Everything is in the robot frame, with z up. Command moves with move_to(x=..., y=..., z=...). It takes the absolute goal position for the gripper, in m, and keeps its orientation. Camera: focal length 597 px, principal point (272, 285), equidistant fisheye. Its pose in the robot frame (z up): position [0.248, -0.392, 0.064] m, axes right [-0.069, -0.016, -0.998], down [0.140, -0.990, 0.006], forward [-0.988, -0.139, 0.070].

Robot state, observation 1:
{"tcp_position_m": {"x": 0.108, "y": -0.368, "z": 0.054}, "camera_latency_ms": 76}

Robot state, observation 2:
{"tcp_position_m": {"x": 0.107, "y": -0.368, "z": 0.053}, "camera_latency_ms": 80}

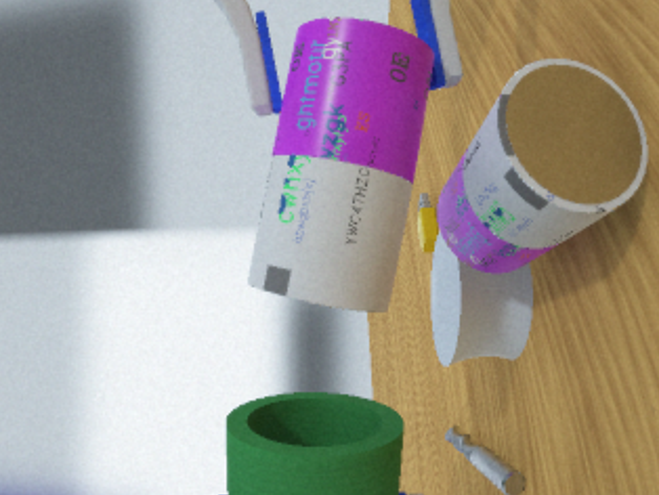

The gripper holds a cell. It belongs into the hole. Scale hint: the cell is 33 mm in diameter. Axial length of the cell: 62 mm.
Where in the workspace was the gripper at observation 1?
{"x": 0.108, "y": -0.368, "z": 0.054}
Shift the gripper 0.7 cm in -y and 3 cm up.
move_to(x=0.107, y=-0.375, z=0.083)
